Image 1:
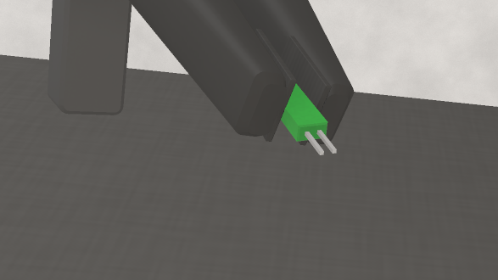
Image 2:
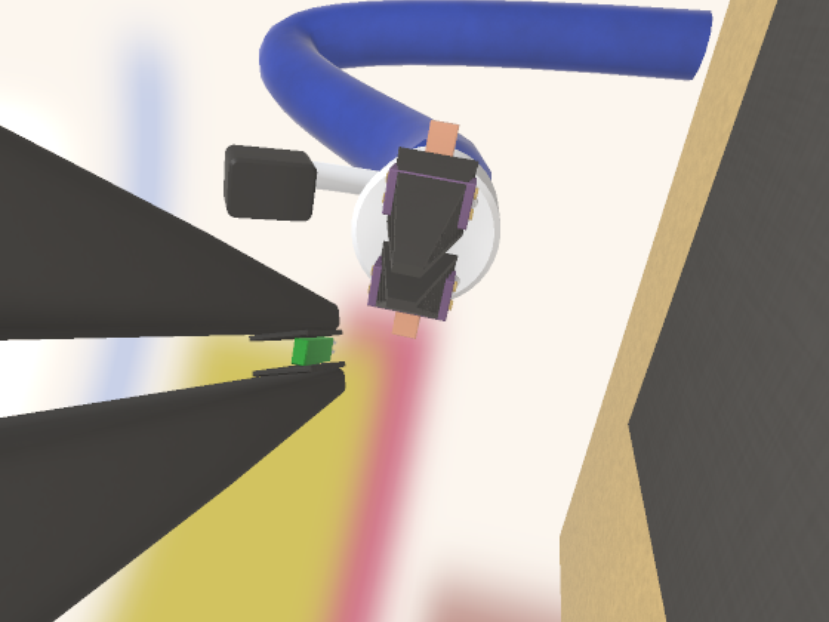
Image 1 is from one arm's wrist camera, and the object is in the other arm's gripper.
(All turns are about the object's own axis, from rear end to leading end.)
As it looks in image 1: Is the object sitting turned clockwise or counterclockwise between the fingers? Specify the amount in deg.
counterclockwise, 15°
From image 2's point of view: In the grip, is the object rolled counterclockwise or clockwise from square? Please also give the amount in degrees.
clockwise, 15°
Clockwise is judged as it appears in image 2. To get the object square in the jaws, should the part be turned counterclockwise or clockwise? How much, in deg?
counterclockwise, 15°
